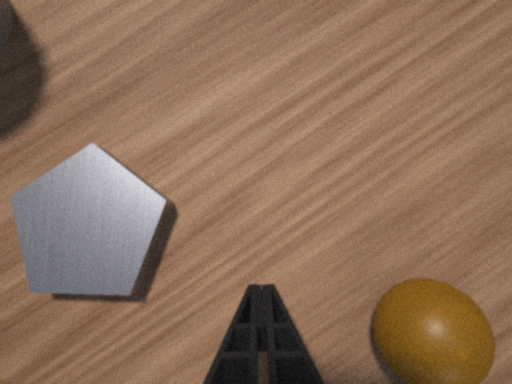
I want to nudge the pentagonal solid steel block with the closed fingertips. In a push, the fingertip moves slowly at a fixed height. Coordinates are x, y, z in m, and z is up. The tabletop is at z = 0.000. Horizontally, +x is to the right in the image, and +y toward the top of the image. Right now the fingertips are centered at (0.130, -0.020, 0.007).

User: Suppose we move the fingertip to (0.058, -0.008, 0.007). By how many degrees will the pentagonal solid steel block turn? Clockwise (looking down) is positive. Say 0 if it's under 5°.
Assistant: 16
